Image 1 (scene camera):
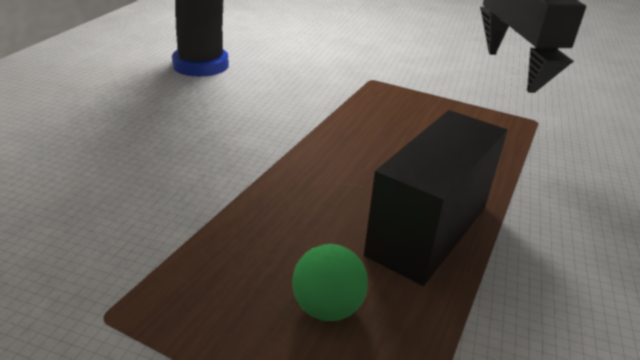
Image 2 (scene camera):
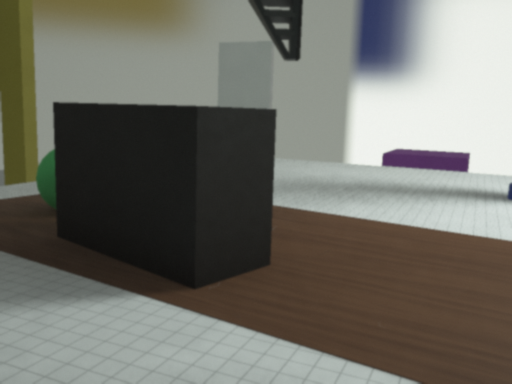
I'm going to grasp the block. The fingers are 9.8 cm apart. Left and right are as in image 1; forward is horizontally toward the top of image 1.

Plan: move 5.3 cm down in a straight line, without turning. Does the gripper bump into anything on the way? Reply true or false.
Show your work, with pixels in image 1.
Path of the gripper's tip: (510, 71) to (498, 113)
Height above the table: 11.8 cm to 6.5 cm
Nothing is in the way.
Answer: false
